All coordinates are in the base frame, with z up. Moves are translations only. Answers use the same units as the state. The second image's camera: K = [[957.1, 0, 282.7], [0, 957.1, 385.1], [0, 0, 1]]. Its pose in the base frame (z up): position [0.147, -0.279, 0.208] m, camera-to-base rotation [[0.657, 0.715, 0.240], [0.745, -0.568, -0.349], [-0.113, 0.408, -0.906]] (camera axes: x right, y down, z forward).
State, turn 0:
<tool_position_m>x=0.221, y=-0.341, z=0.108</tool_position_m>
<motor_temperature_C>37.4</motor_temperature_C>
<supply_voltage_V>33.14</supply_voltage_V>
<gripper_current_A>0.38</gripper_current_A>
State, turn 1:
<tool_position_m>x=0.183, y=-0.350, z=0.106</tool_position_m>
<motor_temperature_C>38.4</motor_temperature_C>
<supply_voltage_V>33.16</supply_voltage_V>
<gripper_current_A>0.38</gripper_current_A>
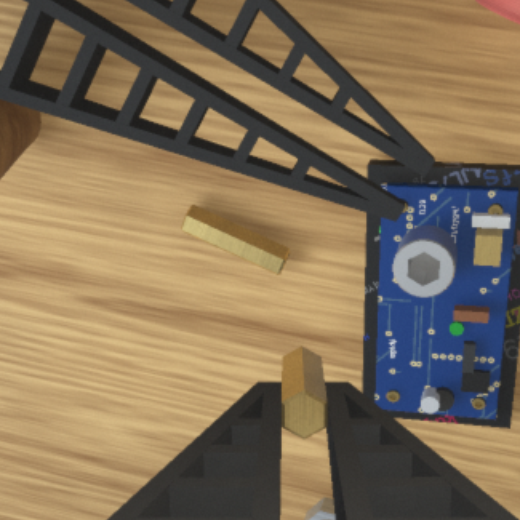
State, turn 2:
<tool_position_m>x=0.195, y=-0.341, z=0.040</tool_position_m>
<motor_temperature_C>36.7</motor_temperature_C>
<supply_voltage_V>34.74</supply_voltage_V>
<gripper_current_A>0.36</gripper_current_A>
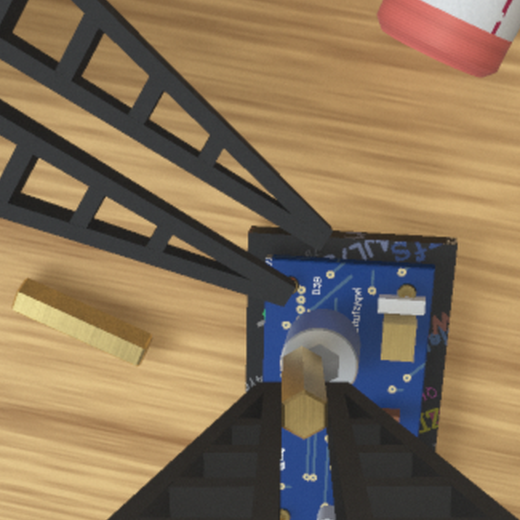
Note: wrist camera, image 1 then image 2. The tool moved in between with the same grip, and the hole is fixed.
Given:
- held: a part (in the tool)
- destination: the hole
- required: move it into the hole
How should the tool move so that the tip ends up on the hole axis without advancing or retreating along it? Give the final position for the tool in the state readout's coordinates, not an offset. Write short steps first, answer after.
Now at x=0.195, y=-0.341, z=0.040
Move by x=0.002, y=0.003, z=0.000
x: 0.195 + 0.002 = 0.197
y: -0.341 + 0.003 = -0.338
z: 0.040 + 0.000 = 0.040
Final answer: x=0.197, y=-0.338, z=0.040
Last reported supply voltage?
34.74 V
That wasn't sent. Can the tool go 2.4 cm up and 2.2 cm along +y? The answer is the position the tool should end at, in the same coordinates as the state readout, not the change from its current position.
x=0.195, y=-0.319, z=0.064
